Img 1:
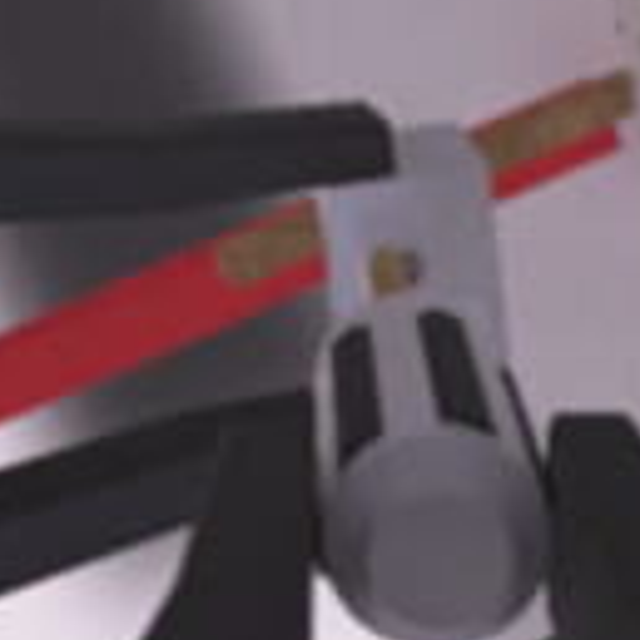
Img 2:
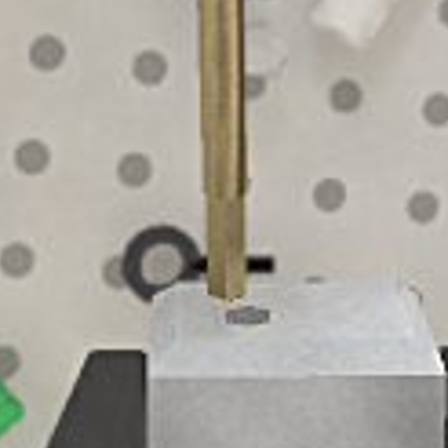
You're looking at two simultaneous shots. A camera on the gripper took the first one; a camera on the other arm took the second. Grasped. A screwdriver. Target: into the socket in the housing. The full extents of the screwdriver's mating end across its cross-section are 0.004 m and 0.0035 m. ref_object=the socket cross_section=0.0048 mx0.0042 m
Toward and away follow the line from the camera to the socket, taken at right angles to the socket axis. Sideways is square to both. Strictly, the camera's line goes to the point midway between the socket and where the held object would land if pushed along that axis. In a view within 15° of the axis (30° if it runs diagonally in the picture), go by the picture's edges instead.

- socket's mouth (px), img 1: [405, 268]
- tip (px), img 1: [384, 262]
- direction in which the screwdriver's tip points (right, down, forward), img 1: [-0.03, -0.20, 0.98]
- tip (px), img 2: [227, 292]
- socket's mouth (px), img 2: [248, 315]
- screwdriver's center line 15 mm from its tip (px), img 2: [224, 138]
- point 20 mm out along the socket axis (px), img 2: [248, 111]
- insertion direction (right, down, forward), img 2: [0.01, 0.96, 0.28]
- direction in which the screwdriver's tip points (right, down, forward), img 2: [0.03, 0.94, 0.33]
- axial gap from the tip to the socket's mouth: 3.4 mm
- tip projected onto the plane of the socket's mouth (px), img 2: [227, 326]
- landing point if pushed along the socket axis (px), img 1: [381, 254]

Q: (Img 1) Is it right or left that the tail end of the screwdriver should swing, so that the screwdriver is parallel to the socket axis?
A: right

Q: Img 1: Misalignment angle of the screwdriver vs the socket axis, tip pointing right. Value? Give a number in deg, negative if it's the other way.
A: 2

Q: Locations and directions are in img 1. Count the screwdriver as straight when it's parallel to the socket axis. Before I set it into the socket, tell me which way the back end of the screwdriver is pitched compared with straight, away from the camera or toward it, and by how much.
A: Toward the camera by 2°

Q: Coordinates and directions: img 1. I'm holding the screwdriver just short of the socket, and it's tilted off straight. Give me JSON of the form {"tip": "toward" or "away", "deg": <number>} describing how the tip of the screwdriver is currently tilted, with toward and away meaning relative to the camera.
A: {"tip": "away", "deg": 2}

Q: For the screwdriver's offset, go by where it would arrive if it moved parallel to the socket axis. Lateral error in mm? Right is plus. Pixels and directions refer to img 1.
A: -1.8 mm

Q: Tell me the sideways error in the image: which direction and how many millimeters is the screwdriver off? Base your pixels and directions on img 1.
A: Left, 1.8 mm

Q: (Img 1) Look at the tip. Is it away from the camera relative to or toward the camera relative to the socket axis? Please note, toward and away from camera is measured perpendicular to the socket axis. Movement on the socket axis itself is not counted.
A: toward

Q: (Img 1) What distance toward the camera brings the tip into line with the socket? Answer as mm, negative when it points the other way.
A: -2.5

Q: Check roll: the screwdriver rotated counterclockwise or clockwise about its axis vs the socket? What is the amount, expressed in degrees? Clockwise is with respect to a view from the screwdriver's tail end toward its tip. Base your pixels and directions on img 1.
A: Can't tell exactly from this view: somewhere between 8° clockwise and 24° counterclockwise. I'd look again from closer, or from another side.

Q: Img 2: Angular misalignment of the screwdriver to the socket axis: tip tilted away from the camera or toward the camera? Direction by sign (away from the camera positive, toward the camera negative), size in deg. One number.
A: 3
